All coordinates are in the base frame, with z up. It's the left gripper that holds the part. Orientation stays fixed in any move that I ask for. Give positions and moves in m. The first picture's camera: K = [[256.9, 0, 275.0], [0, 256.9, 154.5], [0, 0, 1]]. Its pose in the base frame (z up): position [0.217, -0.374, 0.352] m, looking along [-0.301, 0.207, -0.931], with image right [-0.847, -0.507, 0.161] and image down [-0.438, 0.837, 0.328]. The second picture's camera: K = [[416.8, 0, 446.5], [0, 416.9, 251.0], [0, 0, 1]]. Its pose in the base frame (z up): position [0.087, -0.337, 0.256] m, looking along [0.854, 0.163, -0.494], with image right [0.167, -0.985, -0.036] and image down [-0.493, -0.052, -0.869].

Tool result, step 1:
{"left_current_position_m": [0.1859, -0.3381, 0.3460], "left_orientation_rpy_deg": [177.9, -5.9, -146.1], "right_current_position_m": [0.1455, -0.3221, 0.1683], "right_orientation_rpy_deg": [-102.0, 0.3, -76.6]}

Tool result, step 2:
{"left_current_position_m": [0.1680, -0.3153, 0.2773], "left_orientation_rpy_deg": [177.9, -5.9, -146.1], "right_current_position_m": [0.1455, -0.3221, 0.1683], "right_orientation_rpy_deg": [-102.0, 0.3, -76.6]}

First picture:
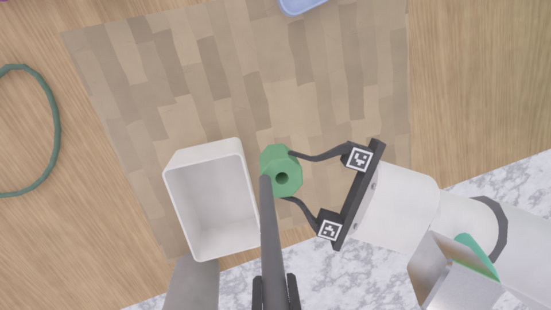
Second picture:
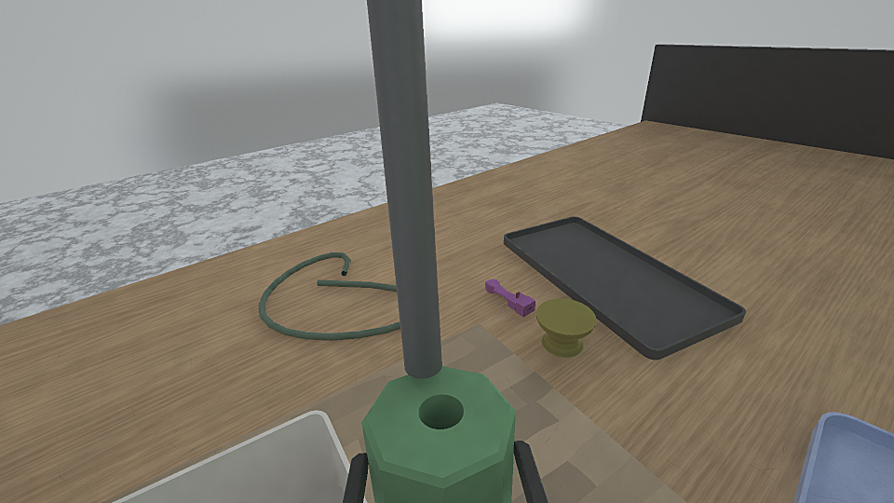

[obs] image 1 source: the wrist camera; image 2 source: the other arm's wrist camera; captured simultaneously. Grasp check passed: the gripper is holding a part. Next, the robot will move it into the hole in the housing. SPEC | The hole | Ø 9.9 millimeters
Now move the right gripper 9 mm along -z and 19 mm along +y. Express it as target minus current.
[0.0000, 0.0190, -0.0090]
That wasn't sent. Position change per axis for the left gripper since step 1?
[-0.0179, 0.0228, -0.0687]
